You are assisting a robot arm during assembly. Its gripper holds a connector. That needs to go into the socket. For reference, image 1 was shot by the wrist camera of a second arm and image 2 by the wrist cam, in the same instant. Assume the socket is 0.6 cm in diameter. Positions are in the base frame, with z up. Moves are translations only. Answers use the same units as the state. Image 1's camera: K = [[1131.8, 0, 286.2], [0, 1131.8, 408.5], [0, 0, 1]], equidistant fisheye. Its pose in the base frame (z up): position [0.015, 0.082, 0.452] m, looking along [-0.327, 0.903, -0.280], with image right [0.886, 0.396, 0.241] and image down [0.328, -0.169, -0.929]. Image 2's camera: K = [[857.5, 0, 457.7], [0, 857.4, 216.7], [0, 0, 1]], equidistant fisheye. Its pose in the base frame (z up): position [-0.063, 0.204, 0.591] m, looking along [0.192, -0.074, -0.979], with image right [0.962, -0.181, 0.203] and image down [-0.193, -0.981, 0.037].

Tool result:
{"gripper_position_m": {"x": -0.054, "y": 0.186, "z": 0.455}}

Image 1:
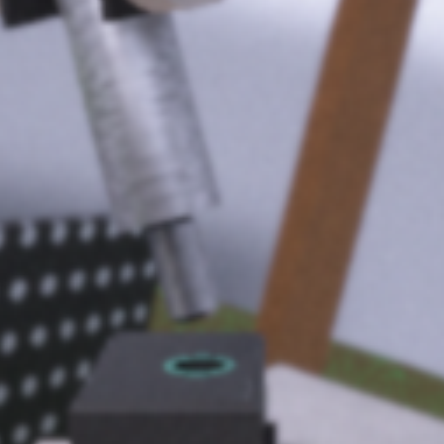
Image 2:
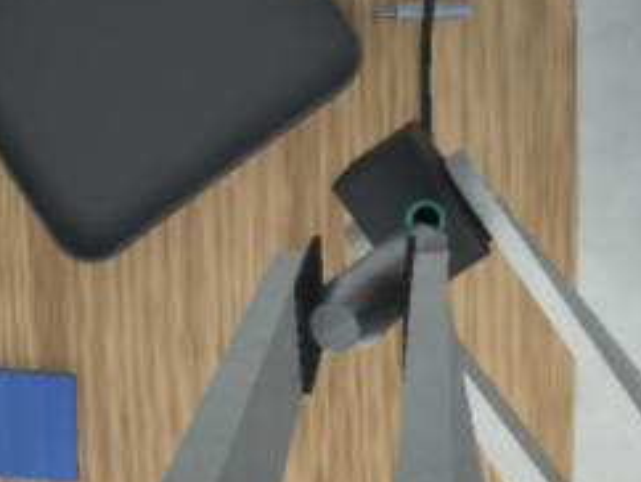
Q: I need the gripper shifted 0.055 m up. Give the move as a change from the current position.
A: {"x": 0.000, "y": 0.000, "z": 0.055}
